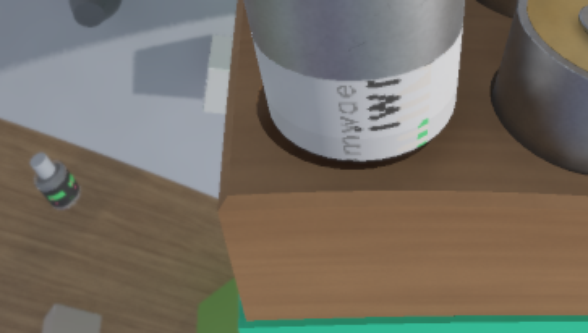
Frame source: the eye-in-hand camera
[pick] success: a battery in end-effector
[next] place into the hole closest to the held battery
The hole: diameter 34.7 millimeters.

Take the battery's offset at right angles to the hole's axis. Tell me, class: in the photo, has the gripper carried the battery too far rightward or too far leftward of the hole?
It has carried it too far rightward.
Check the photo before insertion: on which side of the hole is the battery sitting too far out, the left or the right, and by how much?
The right, 2.0 mm
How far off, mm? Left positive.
-2.0 mm
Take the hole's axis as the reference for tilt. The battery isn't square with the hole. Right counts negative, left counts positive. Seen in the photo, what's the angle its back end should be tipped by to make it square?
-4.9°
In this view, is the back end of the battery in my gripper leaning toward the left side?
Yes
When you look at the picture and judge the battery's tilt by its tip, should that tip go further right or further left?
The tip should go further left.
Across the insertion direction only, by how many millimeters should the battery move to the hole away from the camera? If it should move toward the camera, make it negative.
+3.0 mm
